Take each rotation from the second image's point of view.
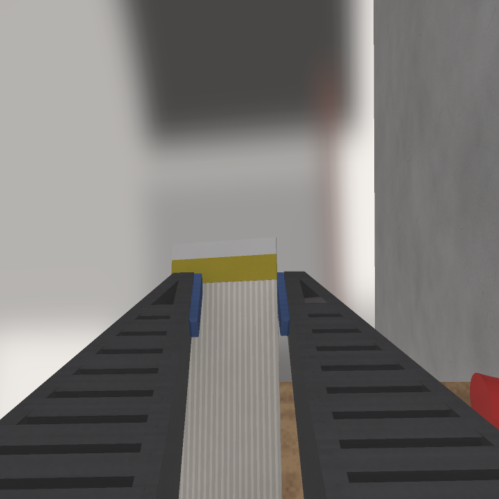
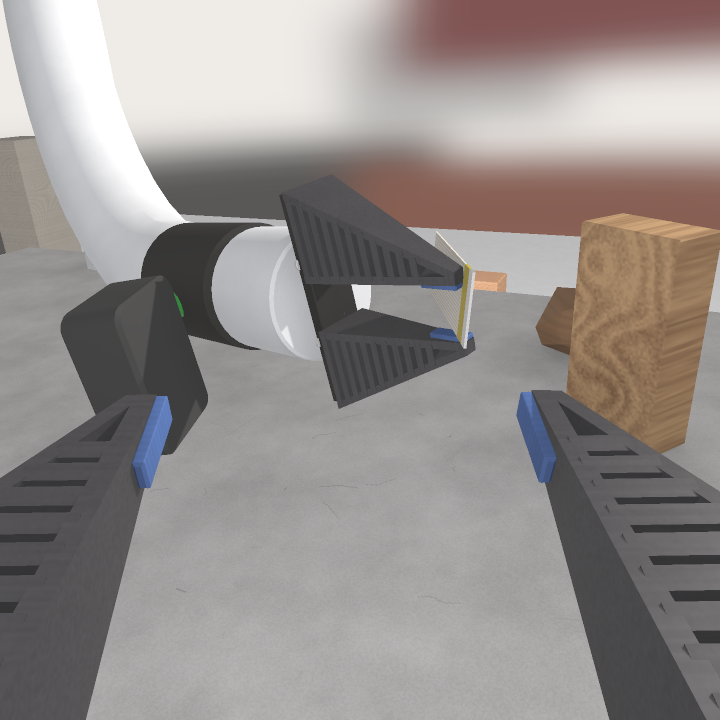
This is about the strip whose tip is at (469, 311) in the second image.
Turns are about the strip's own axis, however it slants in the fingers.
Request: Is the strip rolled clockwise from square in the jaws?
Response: yes
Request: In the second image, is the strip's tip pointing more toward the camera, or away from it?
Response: toward
